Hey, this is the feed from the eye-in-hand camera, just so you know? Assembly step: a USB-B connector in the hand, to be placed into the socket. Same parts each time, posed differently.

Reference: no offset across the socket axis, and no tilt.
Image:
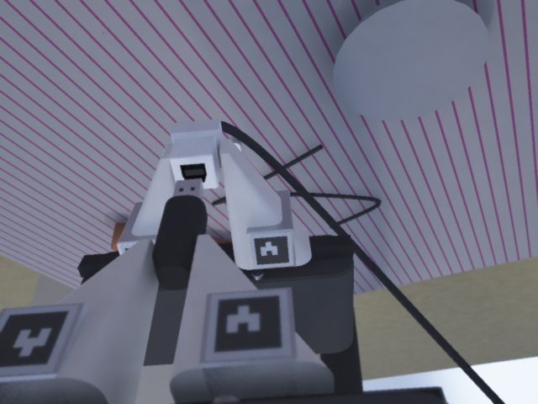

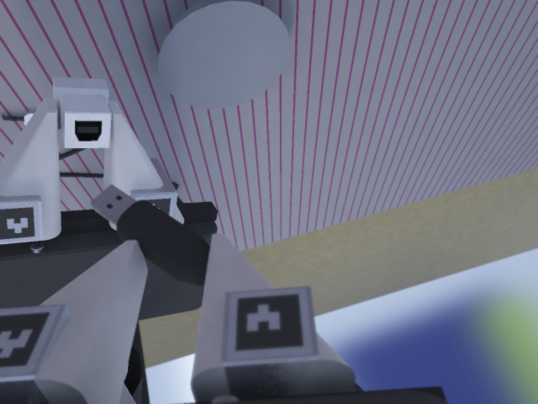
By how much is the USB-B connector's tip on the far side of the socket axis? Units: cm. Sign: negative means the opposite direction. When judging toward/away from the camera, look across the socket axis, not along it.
0.55
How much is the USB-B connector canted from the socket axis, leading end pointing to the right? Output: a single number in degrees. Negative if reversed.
-30
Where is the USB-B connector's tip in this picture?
(104, 200)

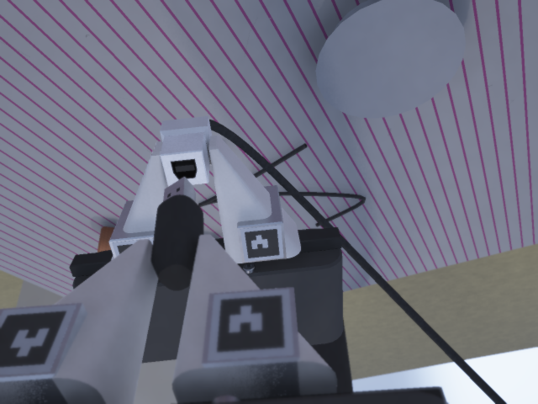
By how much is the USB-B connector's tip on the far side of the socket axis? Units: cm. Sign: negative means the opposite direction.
0.00
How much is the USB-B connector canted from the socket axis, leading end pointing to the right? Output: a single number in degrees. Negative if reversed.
-3
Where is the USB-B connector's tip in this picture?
(181, 190)

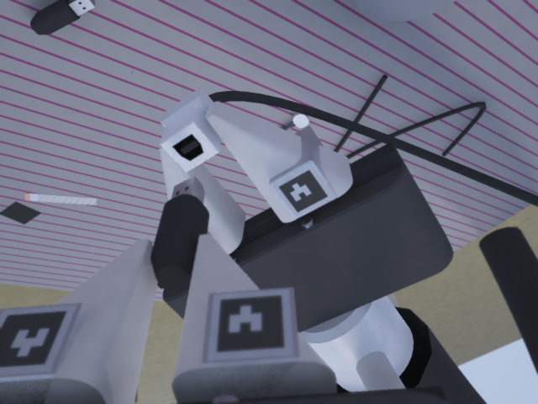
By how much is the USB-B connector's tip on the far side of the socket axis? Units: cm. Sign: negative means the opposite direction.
0.85
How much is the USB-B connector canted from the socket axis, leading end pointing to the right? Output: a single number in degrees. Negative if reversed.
0
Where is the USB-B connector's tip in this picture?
(191, 188)

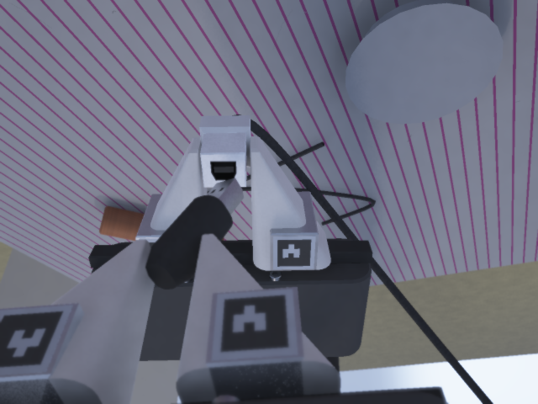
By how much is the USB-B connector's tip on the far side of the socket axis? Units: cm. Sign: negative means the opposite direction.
0.12
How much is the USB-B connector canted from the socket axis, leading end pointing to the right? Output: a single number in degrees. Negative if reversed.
25
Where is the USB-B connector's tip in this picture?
(232, 189)

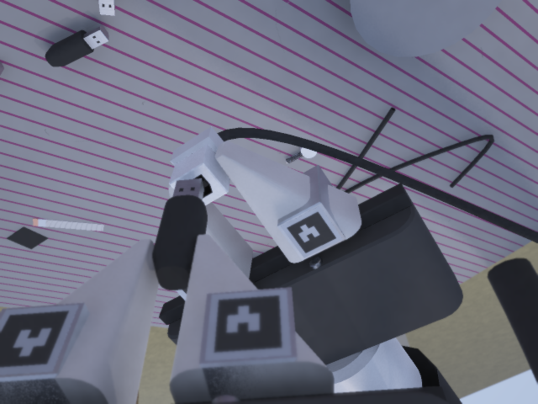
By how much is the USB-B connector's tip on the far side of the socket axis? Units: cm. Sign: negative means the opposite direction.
-0.08
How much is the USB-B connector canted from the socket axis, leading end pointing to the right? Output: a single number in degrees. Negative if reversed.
-2
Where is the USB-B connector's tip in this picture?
(191, 188)

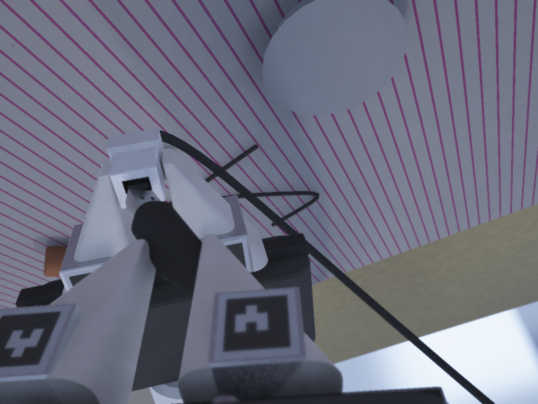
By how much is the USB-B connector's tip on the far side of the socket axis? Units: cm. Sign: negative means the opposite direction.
0.22
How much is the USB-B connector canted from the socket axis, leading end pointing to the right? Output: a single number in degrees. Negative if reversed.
-21
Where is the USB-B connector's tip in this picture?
(137, 199)

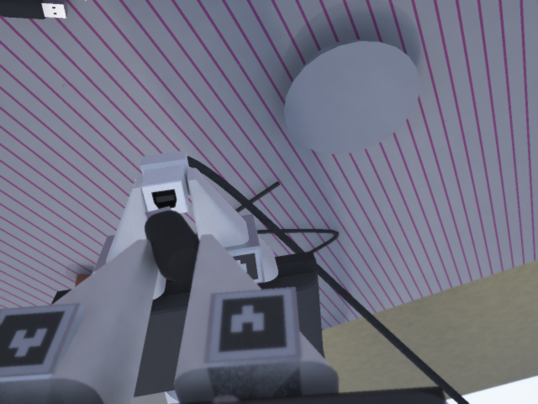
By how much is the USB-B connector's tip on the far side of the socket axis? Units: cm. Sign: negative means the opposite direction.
-0.25
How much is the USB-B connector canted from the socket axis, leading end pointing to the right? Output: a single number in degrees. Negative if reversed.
-11
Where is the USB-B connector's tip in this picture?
(159, 219)
